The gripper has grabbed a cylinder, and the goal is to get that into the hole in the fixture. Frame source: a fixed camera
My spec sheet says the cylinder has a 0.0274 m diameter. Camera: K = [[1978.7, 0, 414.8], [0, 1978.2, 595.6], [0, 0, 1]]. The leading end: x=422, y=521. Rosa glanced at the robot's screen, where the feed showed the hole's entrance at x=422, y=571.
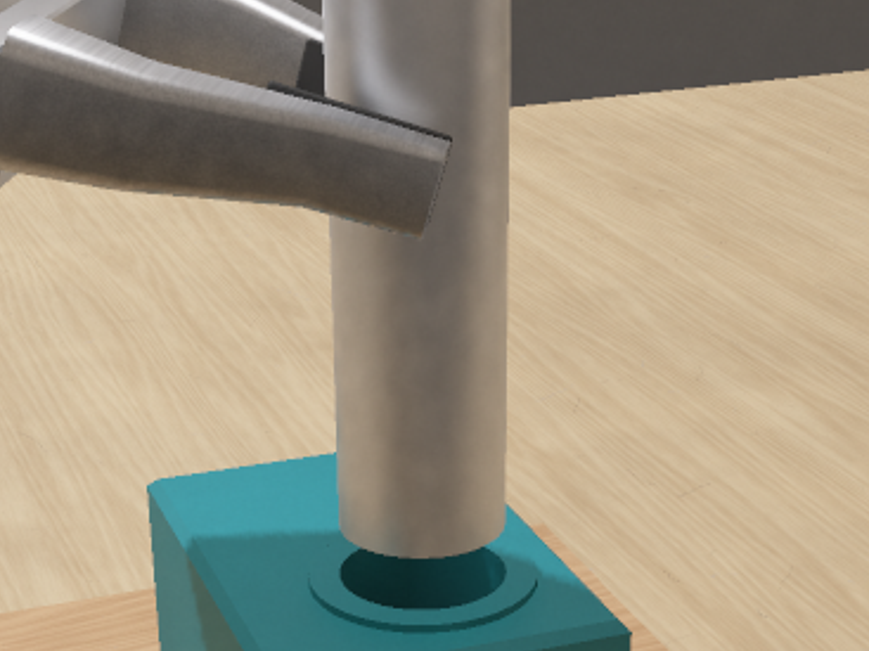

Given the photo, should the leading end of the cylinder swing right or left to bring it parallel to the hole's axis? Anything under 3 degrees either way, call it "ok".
ok
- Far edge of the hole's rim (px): x=422, y=535
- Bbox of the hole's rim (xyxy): [339, 535, 506, 609]
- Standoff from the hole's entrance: 9.2 mm
